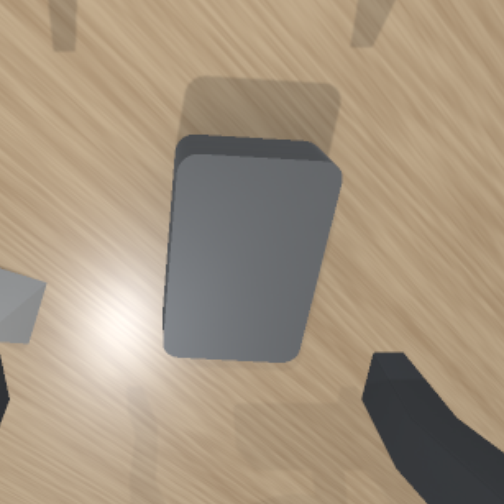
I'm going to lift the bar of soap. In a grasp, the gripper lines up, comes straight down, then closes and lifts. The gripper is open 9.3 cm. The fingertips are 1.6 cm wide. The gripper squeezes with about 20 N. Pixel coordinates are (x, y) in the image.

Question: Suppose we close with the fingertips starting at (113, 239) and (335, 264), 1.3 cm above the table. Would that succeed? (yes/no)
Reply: yes
